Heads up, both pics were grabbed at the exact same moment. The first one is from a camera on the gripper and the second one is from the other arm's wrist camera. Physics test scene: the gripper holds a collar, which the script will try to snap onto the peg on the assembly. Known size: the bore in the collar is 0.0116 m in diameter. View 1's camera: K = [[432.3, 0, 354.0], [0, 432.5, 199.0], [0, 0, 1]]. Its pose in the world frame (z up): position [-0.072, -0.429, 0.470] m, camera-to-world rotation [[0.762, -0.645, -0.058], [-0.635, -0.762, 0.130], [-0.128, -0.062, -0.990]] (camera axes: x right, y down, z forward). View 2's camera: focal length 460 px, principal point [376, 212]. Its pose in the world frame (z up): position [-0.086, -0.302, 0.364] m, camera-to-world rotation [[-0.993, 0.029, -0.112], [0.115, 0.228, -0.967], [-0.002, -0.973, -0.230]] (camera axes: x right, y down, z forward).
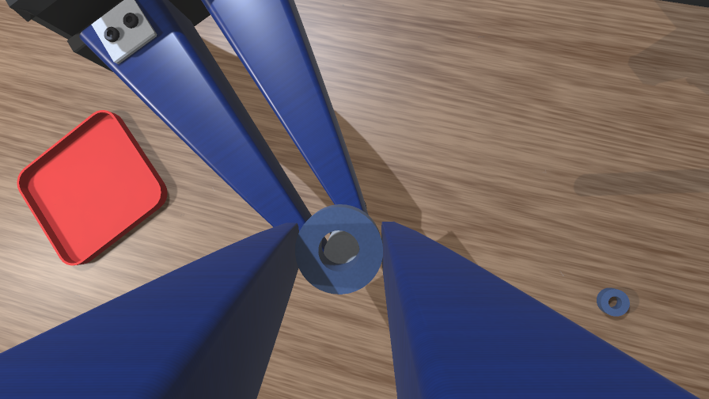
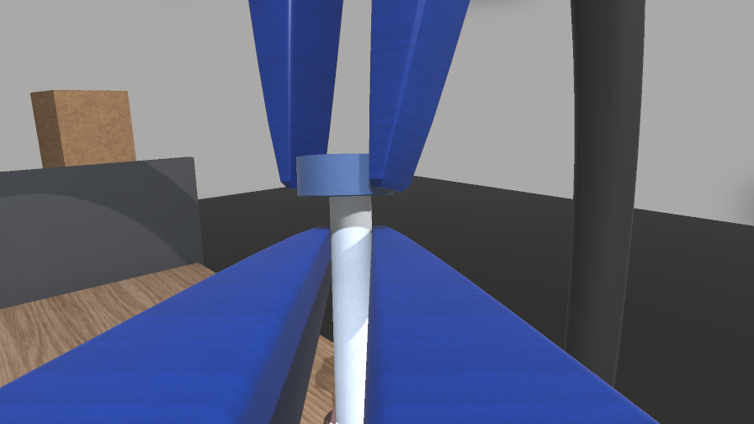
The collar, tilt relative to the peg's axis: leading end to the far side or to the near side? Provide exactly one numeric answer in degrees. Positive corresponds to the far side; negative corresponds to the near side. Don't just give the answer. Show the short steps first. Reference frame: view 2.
If it were straight, the collar would be seen about 89° from end-on
It's seen about 89° from end-on
Its rear end leans 89 - 89 = 0°
=> 0

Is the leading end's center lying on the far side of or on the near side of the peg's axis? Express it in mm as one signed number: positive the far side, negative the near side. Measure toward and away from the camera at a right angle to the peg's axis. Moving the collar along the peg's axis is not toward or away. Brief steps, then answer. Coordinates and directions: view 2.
Leading end at [345, 195], peg at [350, 195]
Gap along the axis ≈ 0.2 mm
Pushed straight on, it lands at [345, 195]
Its miss has a component of 0.2 px to the near side
Scale that way ≈ 0.09 px/mm
Offset = 0.2 / 0.09 = 2.2 mm
=> -2.2

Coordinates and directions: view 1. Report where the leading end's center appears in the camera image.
[340, 244]

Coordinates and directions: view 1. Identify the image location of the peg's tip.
[341, 253]

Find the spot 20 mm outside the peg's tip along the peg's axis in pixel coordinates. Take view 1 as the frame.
[338, 268]

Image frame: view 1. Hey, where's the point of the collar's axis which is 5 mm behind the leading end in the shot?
[339, 247]

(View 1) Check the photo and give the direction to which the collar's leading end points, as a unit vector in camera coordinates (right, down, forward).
[0.02, -0.07, 1.00]

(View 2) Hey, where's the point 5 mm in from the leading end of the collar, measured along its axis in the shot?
[344, 175]

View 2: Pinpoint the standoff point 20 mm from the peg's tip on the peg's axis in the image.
[348, 119]

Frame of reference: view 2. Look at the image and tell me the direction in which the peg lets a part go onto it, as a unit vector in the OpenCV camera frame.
[0.02, 1.00, 0.06]

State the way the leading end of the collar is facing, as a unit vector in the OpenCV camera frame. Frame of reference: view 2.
[0.02, 1.00, 0.06]

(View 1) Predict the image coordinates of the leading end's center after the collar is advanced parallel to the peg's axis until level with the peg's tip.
[340, 244]

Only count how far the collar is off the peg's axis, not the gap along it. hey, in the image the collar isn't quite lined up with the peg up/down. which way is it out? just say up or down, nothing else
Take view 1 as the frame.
up
